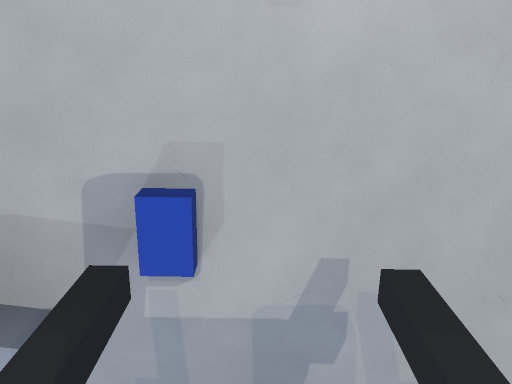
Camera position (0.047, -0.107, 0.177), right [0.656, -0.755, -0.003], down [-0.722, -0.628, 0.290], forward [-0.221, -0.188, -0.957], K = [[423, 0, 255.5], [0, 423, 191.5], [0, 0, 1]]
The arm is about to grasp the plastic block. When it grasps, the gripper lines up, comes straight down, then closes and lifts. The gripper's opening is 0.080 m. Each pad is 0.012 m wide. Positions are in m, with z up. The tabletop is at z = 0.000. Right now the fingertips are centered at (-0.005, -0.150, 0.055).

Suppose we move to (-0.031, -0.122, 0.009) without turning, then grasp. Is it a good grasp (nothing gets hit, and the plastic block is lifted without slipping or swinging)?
Yes

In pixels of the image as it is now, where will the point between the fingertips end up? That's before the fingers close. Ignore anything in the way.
(165, 230)

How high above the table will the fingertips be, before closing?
0.009 m
